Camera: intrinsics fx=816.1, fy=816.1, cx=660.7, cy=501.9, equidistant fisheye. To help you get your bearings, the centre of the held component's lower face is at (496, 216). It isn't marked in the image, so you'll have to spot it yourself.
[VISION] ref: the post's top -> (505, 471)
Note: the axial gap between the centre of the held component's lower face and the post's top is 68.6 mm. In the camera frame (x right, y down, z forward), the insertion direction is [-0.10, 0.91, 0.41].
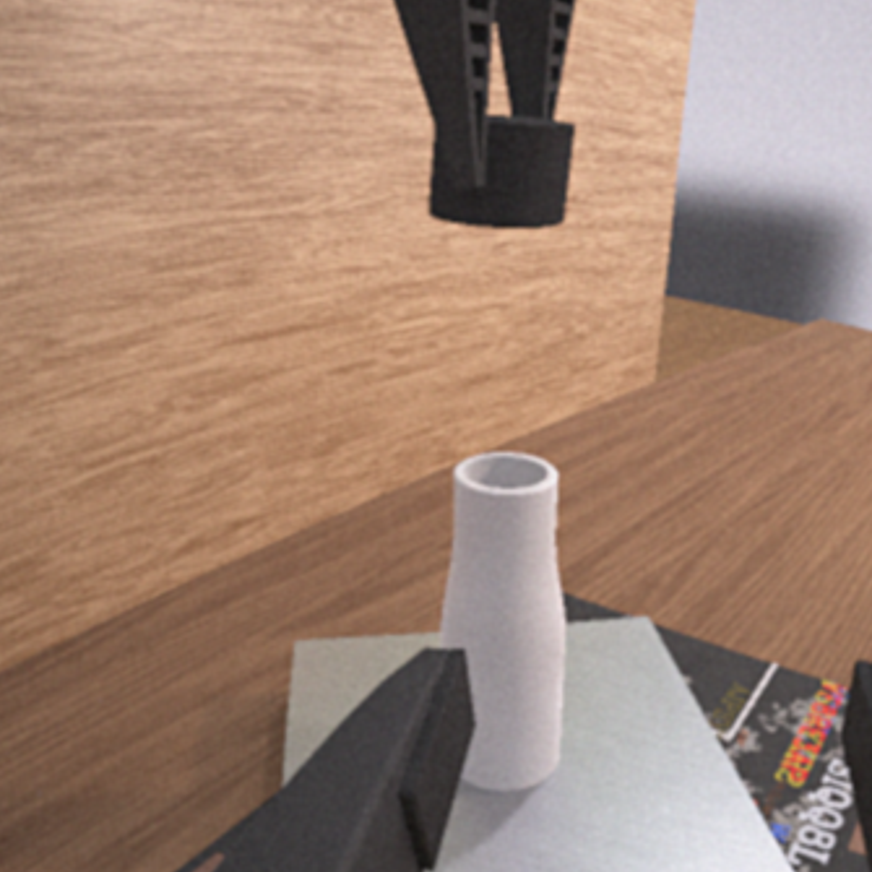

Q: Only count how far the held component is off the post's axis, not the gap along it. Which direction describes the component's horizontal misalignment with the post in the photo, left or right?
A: Left

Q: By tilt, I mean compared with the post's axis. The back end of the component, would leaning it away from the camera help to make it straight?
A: Yes

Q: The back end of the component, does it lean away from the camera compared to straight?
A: No
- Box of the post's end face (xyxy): [456, 453, 555, 492]
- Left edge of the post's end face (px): (456, 470)
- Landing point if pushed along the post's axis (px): (485, 468)
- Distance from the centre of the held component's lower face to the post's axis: 5.9 mm
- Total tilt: 5 deg
